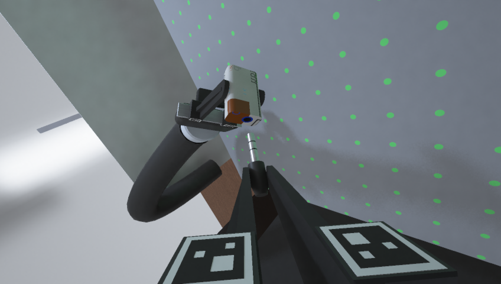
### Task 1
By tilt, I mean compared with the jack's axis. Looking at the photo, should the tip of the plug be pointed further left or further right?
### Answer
It should be pointed further right.
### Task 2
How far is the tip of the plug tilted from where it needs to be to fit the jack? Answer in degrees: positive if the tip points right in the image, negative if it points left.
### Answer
-5°
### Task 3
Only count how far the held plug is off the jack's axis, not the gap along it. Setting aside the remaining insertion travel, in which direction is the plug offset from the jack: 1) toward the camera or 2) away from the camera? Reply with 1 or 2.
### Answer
2
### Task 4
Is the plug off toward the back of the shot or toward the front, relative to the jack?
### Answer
Toward the back
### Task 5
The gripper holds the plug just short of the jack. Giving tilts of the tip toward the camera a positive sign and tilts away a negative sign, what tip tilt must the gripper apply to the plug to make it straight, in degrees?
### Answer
+8°
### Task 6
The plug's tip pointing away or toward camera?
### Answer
away
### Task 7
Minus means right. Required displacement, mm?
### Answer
1.8 mm
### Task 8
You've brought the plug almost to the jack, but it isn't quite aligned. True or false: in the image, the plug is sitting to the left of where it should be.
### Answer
False
